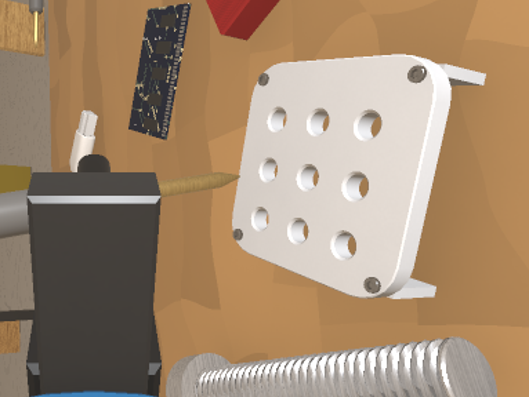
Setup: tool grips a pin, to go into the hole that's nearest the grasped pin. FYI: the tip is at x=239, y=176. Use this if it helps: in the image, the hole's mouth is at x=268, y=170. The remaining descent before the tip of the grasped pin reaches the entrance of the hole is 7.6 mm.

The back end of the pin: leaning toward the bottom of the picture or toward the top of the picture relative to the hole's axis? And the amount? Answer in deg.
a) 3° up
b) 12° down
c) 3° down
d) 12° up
b

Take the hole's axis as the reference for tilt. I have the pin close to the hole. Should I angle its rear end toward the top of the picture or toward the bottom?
Top

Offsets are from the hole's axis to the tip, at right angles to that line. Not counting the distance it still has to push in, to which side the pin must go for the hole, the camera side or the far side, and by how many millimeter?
To the camera side, 5.2 mm.

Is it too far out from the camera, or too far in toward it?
Too far out from the camera, 5.2 mm.

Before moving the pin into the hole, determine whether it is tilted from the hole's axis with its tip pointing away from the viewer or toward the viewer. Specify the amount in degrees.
Toward, 4°

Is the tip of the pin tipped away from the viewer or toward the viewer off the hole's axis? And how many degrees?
Toward, 4°

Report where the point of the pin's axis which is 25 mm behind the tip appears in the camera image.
x=175, y=187

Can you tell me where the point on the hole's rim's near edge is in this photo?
x=275, y=170

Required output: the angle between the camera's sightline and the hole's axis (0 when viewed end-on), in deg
47°

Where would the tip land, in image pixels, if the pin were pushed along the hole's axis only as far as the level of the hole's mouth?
x=256, y=177
